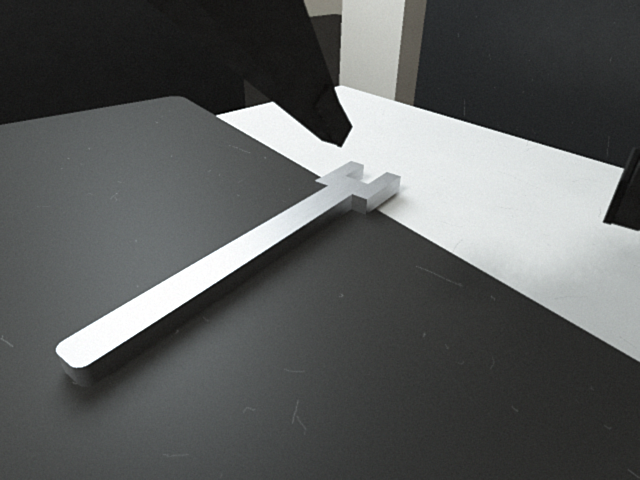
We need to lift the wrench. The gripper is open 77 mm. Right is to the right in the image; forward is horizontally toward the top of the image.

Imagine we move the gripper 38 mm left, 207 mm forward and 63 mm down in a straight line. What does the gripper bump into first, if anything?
Nothing
